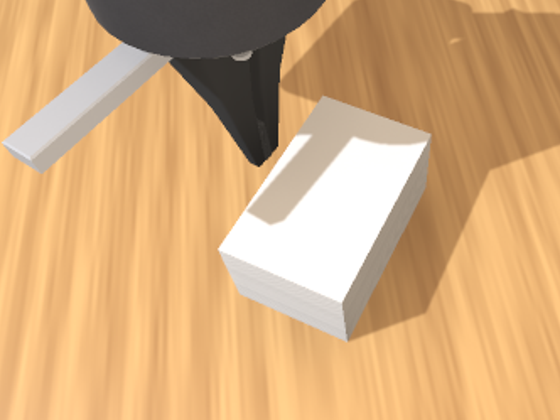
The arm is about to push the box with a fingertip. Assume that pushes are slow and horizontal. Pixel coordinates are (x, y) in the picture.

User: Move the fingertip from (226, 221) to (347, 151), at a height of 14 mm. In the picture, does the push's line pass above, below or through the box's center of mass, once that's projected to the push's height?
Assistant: Above it

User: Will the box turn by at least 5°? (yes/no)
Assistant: yes
